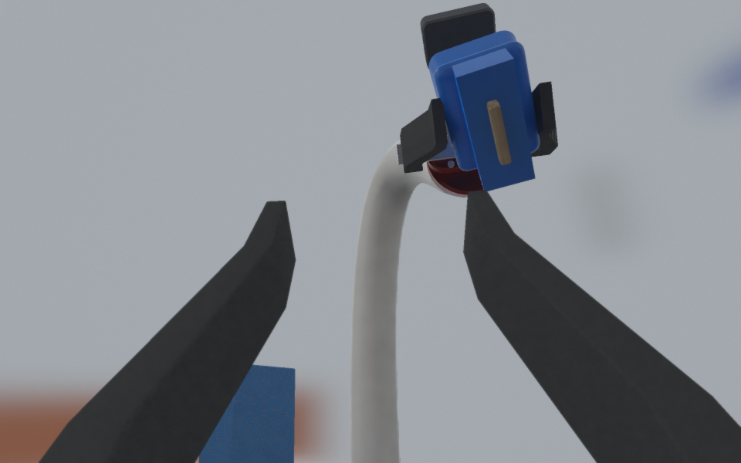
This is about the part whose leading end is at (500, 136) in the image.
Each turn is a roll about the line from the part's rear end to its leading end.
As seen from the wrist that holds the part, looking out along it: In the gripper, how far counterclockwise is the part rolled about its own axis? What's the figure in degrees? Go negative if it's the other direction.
-10
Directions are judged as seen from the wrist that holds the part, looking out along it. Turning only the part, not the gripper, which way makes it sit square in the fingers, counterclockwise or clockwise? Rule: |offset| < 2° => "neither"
counterclockwise
